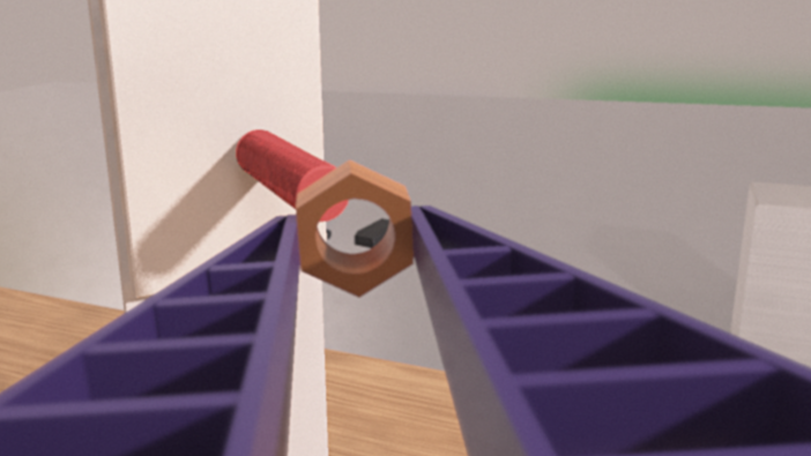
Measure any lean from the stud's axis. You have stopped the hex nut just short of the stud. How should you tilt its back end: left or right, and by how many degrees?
Right, 23°

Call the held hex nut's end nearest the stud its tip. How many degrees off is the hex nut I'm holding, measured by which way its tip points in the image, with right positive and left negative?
23°

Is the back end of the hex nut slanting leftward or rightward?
It slants leftward.
